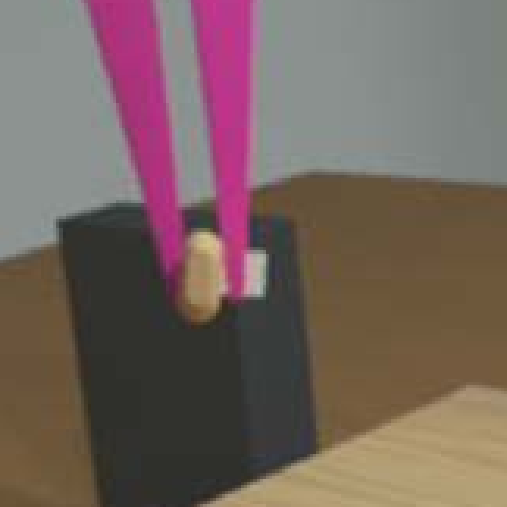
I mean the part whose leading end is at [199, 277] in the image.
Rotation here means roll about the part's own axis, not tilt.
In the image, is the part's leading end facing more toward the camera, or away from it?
Toward
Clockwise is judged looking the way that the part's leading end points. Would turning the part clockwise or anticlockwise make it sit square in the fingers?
Clockwise
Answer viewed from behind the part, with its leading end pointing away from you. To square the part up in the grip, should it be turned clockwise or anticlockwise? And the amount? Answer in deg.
11° clockwise
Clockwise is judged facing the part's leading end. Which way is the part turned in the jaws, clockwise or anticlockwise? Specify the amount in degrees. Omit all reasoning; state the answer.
11° clockwise
